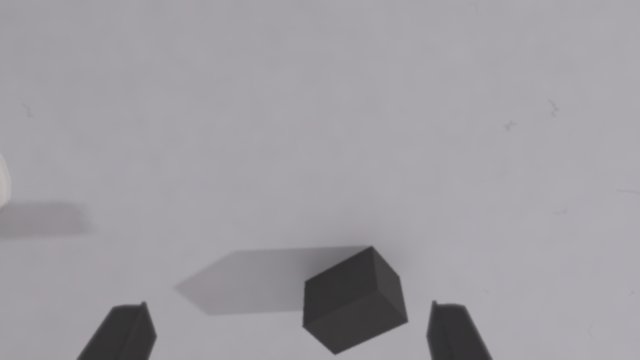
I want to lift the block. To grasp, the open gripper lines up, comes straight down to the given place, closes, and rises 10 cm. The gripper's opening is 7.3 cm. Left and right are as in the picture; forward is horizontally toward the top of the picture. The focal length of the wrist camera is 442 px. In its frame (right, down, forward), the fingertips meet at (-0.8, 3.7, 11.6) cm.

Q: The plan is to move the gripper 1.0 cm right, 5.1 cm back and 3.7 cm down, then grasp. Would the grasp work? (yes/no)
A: no

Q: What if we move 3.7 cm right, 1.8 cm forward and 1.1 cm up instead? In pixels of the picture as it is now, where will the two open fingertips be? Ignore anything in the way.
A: (287, 306) and (620, 305)
